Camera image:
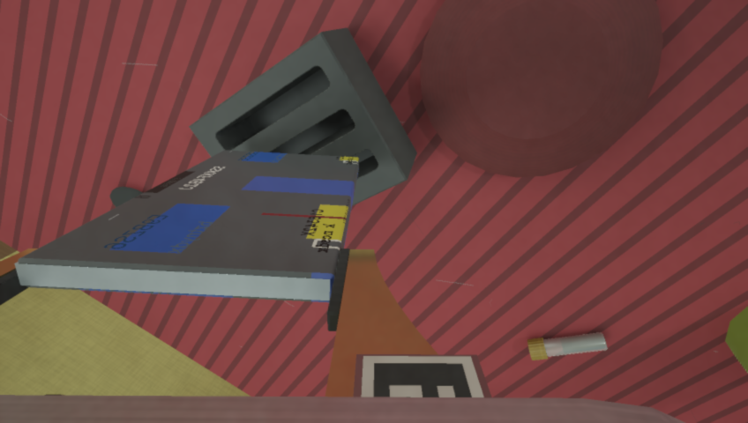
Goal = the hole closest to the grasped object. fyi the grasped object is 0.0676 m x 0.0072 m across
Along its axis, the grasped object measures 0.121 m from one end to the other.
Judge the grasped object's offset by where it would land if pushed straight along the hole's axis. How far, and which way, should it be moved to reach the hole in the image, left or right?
2 mm left
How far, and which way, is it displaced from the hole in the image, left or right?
2 mm right
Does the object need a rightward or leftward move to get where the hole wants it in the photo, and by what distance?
Leftward, 2 mm
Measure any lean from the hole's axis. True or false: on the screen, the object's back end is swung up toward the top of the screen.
True
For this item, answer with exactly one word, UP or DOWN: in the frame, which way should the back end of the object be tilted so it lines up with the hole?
DOWN
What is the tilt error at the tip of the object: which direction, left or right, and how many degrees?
Left, 12°
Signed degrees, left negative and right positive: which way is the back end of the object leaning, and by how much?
+12°
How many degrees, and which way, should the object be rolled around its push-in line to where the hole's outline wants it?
33° counterclockwise.
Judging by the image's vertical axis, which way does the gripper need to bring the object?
Up
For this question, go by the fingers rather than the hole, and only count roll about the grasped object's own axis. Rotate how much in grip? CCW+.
+3°
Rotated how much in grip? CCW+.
-3°
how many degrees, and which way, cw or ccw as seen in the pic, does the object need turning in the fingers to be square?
3° ccw
